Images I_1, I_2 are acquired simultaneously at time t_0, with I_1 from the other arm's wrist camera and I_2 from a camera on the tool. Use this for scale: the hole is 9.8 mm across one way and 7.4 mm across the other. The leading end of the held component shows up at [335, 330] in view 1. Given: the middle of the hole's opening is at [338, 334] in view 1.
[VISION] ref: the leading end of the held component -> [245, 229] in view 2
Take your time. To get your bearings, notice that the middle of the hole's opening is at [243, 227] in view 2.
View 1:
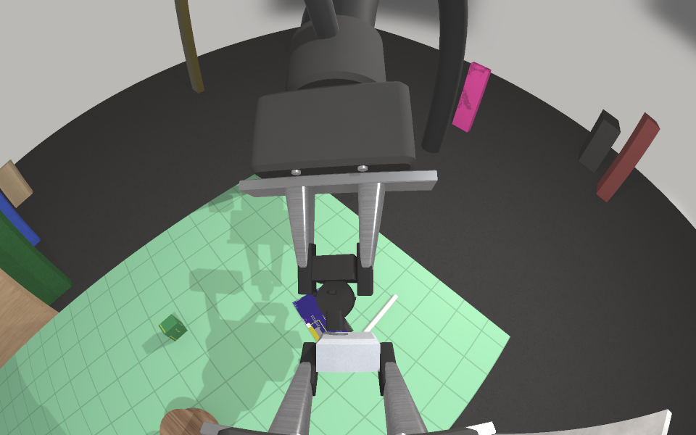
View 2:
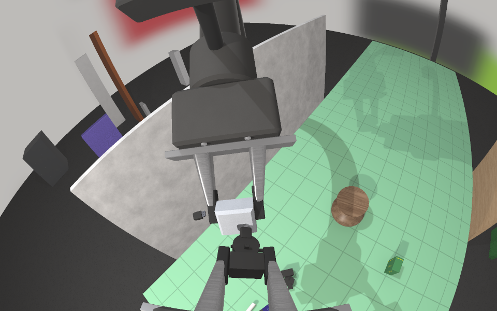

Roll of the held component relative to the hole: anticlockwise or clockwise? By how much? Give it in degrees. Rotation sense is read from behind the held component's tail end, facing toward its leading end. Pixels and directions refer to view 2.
Unclear from this view: somewhere between 26° clockwise and 3° anticlockwise. A closer look or another angle would help.
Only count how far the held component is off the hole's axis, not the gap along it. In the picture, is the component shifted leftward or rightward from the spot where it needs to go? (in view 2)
It's shifted rightward.
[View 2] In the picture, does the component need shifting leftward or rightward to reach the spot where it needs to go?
It needs shifting leftward.
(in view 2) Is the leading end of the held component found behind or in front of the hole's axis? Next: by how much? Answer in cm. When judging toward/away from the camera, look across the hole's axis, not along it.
0.1 cm behind
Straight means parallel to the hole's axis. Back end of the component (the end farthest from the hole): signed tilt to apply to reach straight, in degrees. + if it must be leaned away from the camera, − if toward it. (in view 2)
-7°
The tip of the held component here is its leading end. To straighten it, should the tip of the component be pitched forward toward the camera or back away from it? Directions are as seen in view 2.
The tip should be pitched back away from the camera.
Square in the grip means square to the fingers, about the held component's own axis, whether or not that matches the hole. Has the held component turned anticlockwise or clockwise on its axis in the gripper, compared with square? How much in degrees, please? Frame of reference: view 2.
Hard to tell from this view: somewhere between 24° clockwise and 6° anticlockwise. I'd look again from closer, or from another side.
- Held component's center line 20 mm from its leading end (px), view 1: [335, 293]
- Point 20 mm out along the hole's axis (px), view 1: [338, 296]
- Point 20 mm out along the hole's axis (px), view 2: [243, 246]
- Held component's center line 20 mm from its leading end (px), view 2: [245, 250]
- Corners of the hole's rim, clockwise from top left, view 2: [236, 224], [248, 223], [250, 229], [238, 231]
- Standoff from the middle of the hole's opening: 0.2 cm
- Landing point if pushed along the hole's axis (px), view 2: [245, 227]
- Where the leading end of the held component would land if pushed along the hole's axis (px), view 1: [335, 333]
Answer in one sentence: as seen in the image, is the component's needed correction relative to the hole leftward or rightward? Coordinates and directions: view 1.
Its needed correction is rightward.
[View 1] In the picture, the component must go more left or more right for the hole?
More right
